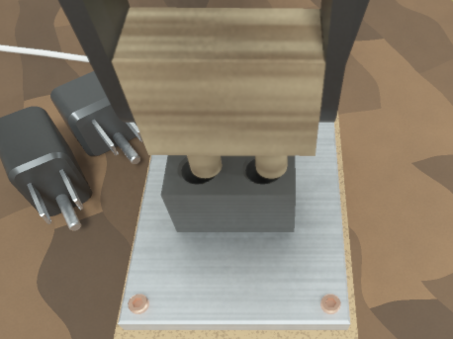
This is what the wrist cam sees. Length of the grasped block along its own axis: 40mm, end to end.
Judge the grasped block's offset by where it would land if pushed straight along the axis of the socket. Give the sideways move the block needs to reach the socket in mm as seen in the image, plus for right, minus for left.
-3 mm
